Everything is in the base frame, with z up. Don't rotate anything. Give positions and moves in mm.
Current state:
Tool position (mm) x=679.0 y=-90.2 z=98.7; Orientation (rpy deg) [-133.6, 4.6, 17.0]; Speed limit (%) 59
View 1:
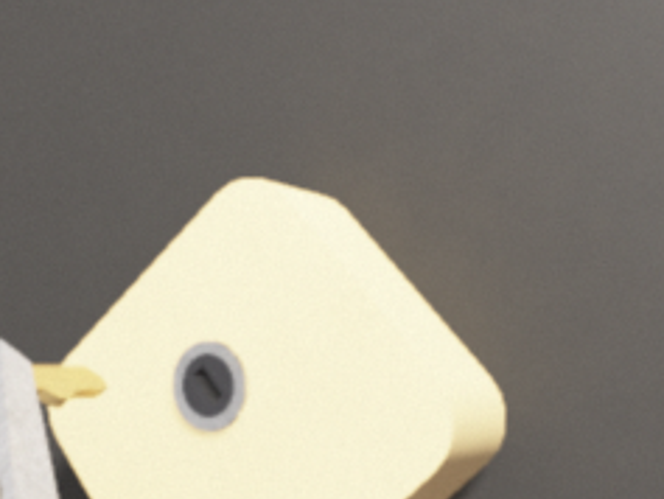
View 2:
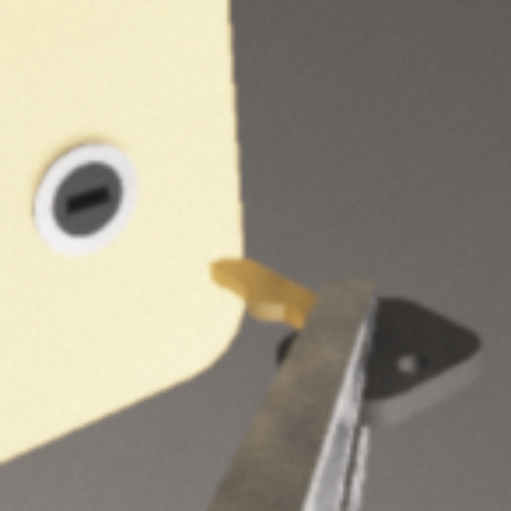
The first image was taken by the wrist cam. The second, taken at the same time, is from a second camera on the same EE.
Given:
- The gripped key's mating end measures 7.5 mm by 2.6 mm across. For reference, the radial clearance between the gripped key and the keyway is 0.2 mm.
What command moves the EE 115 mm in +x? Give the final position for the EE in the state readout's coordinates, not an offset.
x=794.0 y=-90.2 z=98.7

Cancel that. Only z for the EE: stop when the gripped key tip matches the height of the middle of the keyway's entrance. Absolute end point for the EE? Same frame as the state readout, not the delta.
x=679.0 y=-90.2 z=60.7

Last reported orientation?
[-133.6, 4.6, 17.0]
